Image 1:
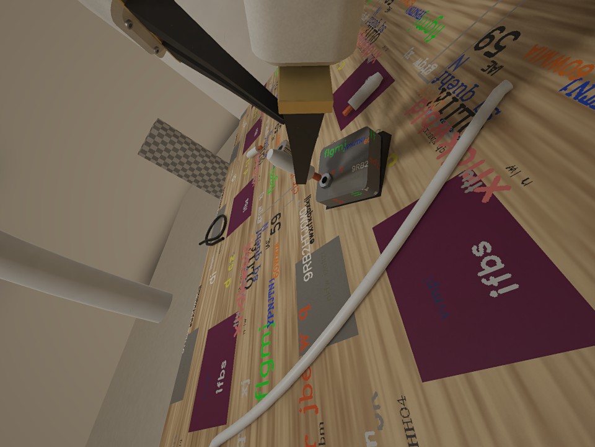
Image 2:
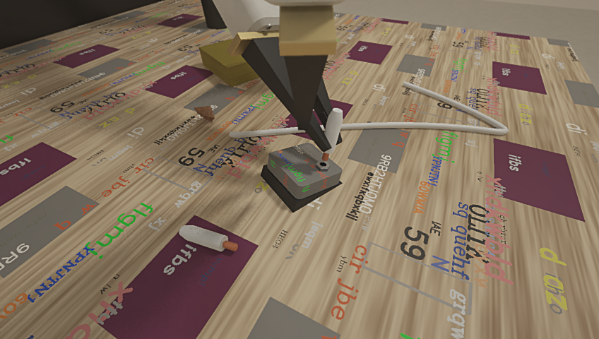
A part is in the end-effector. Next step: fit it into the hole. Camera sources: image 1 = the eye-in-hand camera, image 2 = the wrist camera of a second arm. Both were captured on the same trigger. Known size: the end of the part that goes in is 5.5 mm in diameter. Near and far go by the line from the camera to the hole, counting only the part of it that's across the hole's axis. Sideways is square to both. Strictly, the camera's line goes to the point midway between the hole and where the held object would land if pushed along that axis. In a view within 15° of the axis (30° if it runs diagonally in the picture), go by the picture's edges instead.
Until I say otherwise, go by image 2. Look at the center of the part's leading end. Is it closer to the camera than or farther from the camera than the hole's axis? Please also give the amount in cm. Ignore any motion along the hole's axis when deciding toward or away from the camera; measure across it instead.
0.0 cm
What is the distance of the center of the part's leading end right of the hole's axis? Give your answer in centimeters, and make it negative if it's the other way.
0.0
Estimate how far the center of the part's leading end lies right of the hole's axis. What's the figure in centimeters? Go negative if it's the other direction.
0.0
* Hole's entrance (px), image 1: (324, 180)
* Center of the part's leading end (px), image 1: (319, 178)
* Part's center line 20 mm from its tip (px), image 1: (300, 169)
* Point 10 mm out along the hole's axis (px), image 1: (315, 175)
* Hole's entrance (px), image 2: (323, 164)
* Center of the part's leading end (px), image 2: (324, 159)
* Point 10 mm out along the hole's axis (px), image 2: (325, 155)
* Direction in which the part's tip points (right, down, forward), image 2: [-0.15, 0.78, 0.60]
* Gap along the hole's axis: 0.5 cm
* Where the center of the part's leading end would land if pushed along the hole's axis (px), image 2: (323, 164)
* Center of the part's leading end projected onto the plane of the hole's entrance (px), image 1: (324, 180)
